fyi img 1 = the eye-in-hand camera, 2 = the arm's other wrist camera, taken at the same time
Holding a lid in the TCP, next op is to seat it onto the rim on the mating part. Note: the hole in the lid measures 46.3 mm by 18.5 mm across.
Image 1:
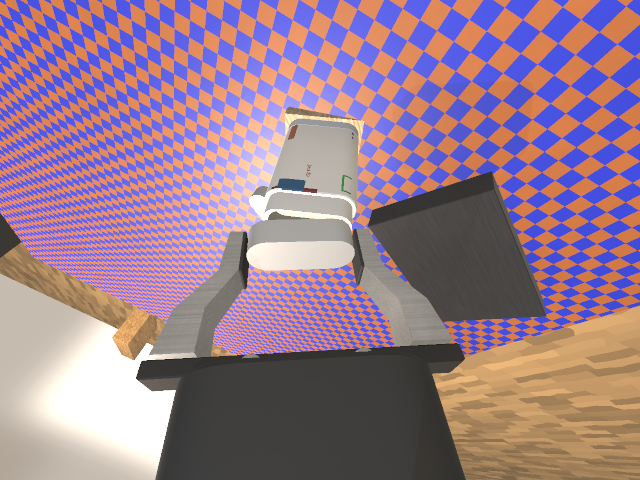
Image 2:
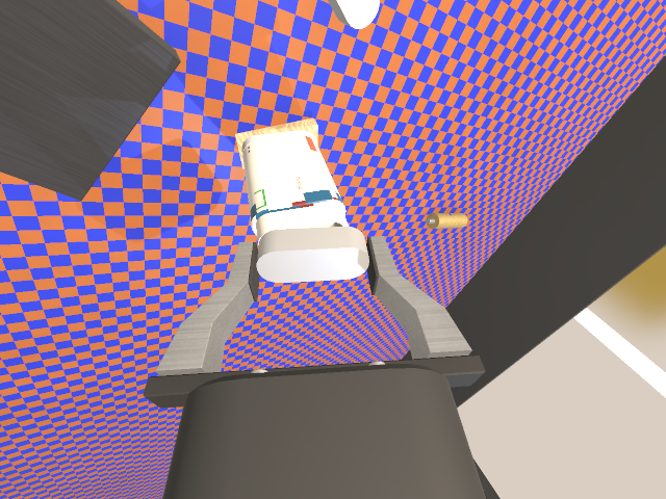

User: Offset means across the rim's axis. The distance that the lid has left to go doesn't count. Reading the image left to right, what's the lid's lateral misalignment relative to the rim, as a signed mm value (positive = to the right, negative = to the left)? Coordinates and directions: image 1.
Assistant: -2 mm

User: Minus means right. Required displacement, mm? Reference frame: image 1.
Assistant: -2 mm

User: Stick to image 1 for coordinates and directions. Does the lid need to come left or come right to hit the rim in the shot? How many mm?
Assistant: Right, 2 mm

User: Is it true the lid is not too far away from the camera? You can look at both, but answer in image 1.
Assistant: No

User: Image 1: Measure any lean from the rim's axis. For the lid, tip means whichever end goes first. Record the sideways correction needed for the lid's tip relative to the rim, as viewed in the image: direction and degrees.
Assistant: Right, 10°

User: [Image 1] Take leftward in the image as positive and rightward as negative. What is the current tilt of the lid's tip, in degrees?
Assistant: 10°

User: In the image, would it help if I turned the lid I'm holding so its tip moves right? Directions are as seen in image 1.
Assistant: Yes
